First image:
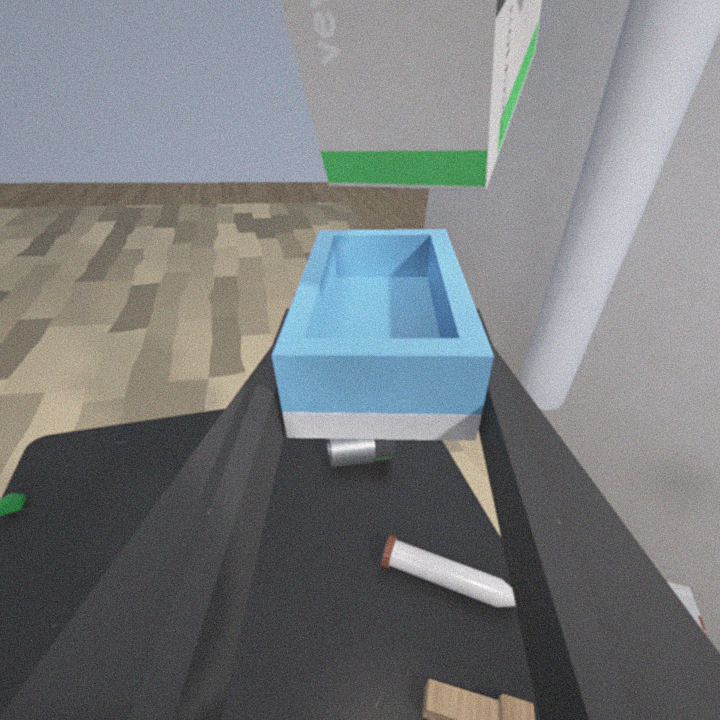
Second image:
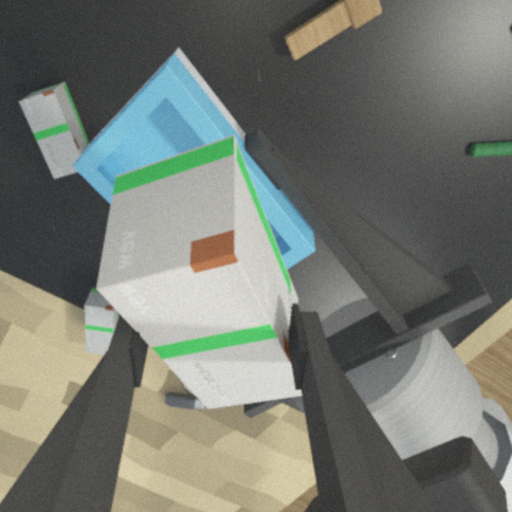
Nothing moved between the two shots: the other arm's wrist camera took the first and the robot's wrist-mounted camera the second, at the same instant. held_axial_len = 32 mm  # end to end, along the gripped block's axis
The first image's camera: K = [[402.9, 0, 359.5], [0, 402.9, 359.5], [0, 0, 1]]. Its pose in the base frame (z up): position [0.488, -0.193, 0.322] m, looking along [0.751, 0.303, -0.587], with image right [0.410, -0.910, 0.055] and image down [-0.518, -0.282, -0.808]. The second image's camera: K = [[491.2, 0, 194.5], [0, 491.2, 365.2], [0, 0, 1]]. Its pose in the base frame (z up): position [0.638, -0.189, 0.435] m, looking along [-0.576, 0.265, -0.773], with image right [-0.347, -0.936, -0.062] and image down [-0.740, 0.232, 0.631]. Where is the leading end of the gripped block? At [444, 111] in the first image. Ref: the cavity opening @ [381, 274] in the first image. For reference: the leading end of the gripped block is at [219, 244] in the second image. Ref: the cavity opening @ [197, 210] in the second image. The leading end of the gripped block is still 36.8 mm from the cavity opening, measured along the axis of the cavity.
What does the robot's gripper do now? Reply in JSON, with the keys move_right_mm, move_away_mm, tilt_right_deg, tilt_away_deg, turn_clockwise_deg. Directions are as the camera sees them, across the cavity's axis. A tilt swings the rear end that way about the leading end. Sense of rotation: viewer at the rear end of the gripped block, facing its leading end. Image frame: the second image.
{"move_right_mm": -8.4, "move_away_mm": 9.8, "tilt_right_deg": -7, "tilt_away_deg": -17, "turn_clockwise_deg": -21}

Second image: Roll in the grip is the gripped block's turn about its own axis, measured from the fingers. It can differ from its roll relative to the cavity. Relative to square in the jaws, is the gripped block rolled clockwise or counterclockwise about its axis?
Counterclockwise
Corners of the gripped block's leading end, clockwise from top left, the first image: [419, 62], [535, 52], [485, 191], [329, 186]
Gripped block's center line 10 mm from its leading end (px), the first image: [443, 54]
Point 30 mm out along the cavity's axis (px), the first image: [382, 148]
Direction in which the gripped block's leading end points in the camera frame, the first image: [0.19, 0.60, 0.77]
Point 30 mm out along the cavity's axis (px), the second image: [185, 256]
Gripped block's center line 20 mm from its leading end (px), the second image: [218, 306]
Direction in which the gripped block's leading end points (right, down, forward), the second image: [0.04, -0.87, 0.49]
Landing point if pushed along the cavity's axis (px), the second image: [228, 187]
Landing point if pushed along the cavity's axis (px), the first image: [430, 275]

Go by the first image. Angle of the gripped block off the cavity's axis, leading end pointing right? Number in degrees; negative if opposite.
+8

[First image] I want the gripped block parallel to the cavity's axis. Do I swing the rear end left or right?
Right
